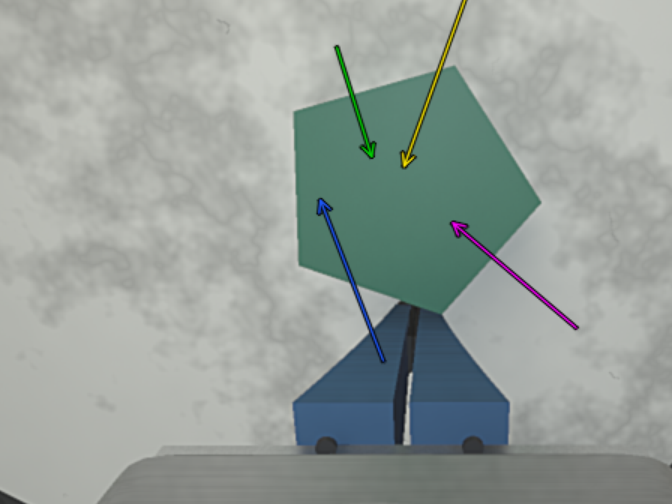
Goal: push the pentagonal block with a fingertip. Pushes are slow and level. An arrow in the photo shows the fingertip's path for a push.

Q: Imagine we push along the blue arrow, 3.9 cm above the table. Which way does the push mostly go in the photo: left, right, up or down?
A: up

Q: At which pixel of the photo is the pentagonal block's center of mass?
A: (411, 178)

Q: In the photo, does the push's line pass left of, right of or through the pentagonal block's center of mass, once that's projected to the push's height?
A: Left of it

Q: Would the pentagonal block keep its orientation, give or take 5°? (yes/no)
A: no
